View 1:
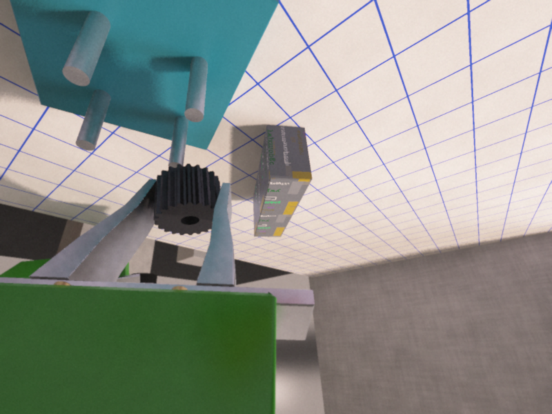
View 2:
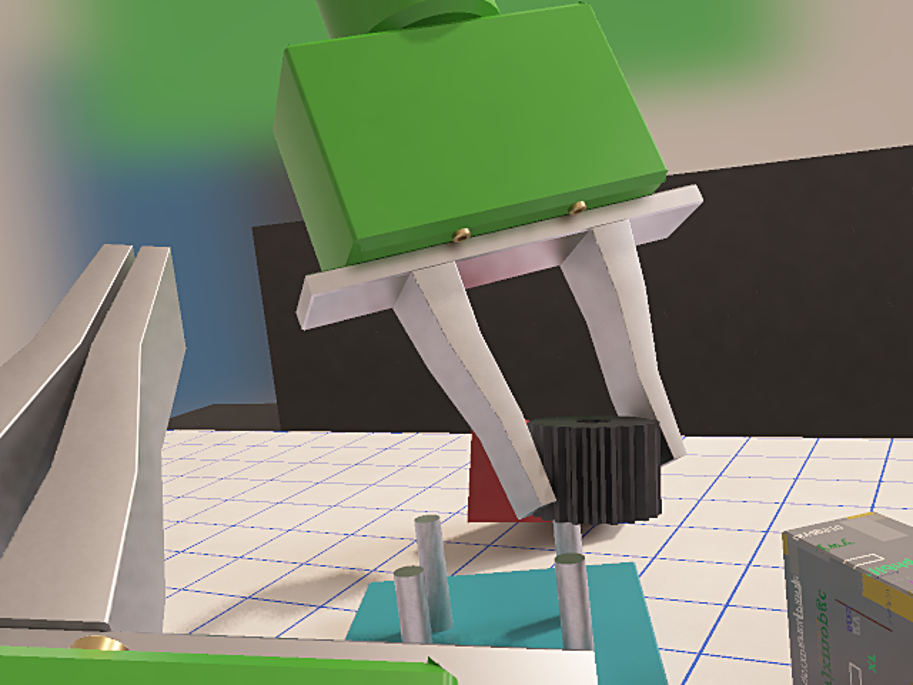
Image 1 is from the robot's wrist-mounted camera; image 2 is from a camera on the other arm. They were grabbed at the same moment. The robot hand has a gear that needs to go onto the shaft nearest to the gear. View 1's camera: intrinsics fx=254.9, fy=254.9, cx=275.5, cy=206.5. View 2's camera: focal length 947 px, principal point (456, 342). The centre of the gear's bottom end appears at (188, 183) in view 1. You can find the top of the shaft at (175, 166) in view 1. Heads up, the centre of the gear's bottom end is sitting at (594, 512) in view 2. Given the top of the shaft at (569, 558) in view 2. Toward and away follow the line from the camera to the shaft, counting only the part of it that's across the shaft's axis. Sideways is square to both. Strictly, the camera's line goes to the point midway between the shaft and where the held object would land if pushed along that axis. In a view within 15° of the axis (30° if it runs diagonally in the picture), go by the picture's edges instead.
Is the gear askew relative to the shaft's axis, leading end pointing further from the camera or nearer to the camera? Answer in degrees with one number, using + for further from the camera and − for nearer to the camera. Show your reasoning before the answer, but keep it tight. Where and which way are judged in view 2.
If it were straight, the gear would be seen about 71° from end-on
It's seen about 79° from end-on
Its back end leans 79 - 71 = 8° further from the camera, so its leading end points nearer to the camera
Answer: -8
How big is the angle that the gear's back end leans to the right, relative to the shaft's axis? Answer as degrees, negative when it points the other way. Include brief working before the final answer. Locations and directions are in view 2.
Leading end at (594, 512)
20 mm back along its center line: (593, 433)
If it were straight, that would be at (587, 435)
The difference has a component of 6.3 px to the right
At about 3.98 px/mm, that's 6.3 / 3.98 = 1.6 mm
Its back end leans asin(1.6 / 20) = 5° that way, so its leading end points to the left
Answer: 5
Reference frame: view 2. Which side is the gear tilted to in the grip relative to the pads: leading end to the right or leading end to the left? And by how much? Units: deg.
13° left
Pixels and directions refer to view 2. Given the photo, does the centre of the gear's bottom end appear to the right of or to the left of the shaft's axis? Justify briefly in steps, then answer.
Leading end at (594, 512), shaft at (569, 558)
Gap along the axis ≈ 10.9 mm
Pushed straight on, it lands at (598, 552)
Its miss has a component of 29.8 px to the right
Scale that way ≈ 3.94 px/mm
Offset = 29.8 / 3.94 = 7.6 mm
Answer: Right
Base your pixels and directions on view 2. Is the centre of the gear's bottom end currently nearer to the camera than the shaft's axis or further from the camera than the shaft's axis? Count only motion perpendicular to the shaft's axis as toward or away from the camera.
Further
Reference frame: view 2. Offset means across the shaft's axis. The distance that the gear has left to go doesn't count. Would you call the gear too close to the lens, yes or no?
No
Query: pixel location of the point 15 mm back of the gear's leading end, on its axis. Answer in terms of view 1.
(189, 206)
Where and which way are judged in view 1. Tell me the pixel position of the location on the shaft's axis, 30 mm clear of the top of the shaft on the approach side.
(169, 214)
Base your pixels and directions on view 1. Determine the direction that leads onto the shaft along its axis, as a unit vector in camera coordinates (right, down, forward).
[-0.06, -0.90, 0.44]
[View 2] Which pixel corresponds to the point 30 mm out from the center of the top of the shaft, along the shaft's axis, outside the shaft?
(557, 444)
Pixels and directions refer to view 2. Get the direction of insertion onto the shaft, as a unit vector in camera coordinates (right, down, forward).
[0.11, 0.98, 0.13]
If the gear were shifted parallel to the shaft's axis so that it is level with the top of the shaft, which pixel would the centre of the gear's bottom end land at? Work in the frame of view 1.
(190, 167)
